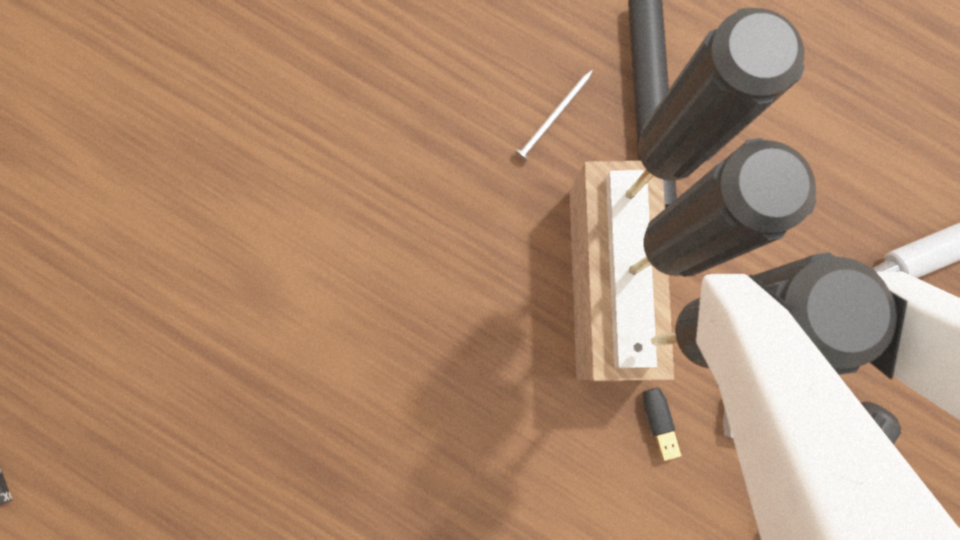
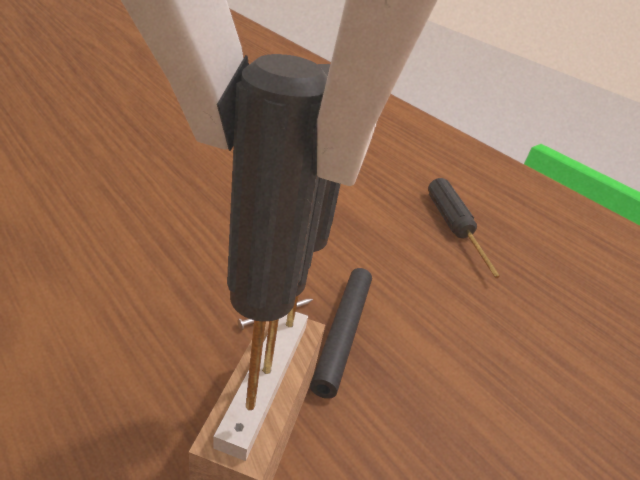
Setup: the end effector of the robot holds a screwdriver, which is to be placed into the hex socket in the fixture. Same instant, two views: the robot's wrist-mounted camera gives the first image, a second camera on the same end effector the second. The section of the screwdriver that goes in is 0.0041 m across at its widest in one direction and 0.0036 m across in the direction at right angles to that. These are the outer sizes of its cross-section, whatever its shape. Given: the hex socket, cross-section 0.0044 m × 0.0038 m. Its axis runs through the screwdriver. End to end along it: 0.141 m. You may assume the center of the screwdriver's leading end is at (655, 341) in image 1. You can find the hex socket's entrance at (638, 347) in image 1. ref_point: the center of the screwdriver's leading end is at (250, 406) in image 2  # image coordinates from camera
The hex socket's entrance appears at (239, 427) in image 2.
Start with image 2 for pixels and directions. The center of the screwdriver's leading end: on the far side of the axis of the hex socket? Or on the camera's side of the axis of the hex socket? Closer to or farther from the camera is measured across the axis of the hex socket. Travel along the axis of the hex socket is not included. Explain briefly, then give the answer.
Image 2: tip at (250, 406), hex socket at (239, 427)
Image 1: tip at (655, 341), hex socket at (638, 347)
Let g be the gap along the axis, d the offset away from image 2's camera, and s the offset to the right in image 2
s ≈ 3.9 mm
In image 2 it looks 8.0 mm out along the axis: 0.5 g + 0.86 d - 0.01 s = 8.0
In image 1 it looks -1.7 mm across the axis (down is positive): -0.98 d - 0.21 s = -1.7
Solving: g = 14.5 mm, d = 0.9 mm
Answer: Far side

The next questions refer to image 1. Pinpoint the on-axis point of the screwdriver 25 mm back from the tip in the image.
(673, 338)

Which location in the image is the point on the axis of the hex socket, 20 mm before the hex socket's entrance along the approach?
(650, 346)

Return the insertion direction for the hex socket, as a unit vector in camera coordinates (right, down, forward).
[-0.01, 0.14, 0.99]

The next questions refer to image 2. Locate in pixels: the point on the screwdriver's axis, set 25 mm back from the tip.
(254, 370)

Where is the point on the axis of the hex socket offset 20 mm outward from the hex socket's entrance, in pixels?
(241, 400)

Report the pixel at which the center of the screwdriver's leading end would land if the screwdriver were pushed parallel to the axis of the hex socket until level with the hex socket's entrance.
(248, 425)

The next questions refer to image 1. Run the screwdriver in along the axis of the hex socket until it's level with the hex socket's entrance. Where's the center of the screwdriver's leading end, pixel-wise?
(646, 342)
